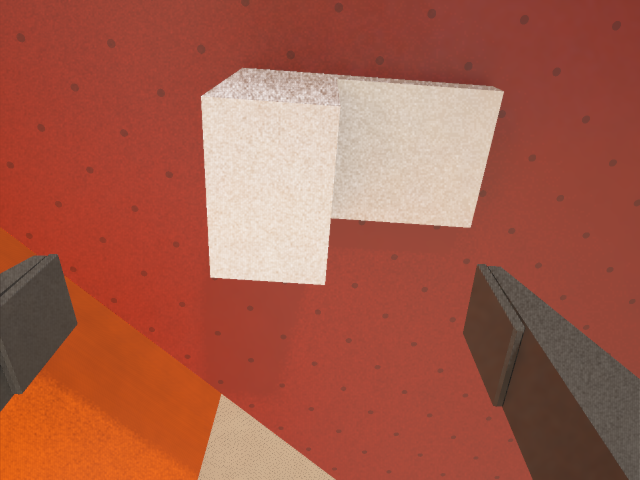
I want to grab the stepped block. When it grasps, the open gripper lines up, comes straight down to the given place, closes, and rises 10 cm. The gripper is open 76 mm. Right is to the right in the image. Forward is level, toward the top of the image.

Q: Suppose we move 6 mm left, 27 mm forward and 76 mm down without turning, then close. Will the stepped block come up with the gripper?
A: Yes

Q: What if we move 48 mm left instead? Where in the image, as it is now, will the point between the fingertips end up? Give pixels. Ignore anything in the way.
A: (19, 292)

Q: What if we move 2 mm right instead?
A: (277, 294)

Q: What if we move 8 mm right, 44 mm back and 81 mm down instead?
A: (318, 270)

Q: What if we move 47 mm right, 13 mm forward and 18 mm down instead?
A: (497, 198)
